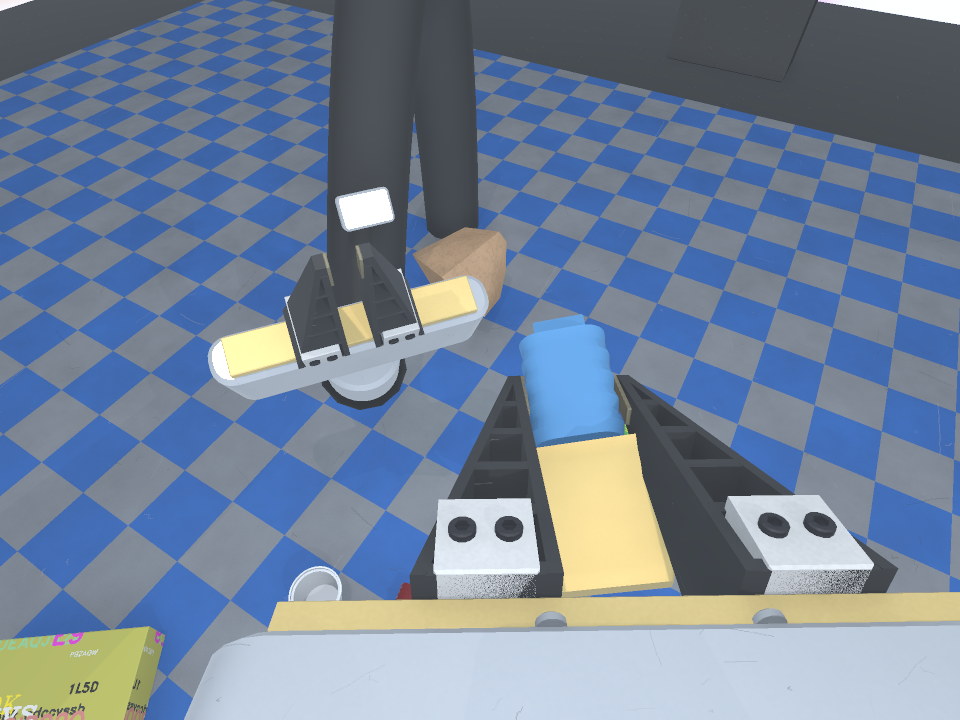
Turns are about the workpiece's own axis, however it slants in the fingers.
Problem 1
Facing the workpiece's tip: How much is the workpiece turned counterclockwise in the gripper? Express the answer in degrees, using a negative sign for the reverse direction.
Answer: -13

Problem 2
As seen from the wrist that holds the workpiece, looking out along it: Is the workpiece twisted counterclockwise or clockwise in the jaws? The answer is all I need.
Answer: Counterclockwise
